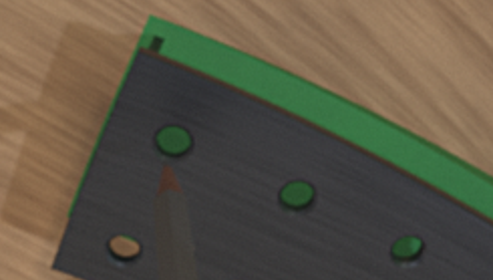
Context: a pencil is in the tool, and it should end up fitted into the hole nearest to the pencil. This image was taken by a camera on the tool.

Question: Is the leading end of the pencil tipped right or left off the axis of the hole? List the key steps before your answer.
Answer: Leading end at (166, 160)
30 mm back along its center line: (174, 234)
If it were straight, that would be at (152, 221)
The difference has a component of 24.2 px right
At about 4.96 px/mm, that's 24.2 / 4.96 = 4.9 mm
Its rear end leans asin(4.9 / 30) = 9° that way, so its leading end points left
So: left

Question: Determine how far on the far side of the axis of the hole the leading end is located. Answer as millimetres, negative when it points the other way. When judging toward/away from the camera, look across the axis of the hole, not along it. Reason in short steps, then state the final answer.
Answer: Leading end at (166, 160), hole at (172, 144)
Gap along the axis ≈ 9.6 mm
Pushed straight in, it lands at (169, 144)
Its miss has a component of 0.8 px farther from the camera
Scale that way ≈ 3.63 px/mm
Offset = 0.8 / 3.63 = 0.2 mm
So: 0.2

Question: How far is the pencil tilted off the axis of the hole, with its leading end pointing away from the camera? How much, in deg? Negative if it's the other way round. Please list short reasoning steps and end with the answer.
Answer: Leading end at (166, 160)
30 mm back along its center line: (174, 234)
If it were straight, that would be at (152, 221)
The difference has a component of 10.5 px farther from the camera
At about 4.25 px/mm, that's 10.5 / 4.25 = 2.5 mm
Its rear end leans asin(2.5 / 30) = 5° that way, so its leading end points closer to the camera
So: -5

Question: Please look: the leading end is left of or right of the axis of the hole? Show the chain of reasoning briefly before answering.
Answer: Leading end at (166, 160), hole at (172, 144)
Gap along the axis ≈ 9.6 mm
Pushed straight in, it lands at (169, 144)
Its miss has a component of 3.1 px left
Scale that way ≈ 4.03 px/mm
Offset = 3.1 / 4.03 = 0.8 mm
So: left

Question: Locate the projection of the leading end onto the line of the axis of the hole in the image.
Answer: (169, 159)
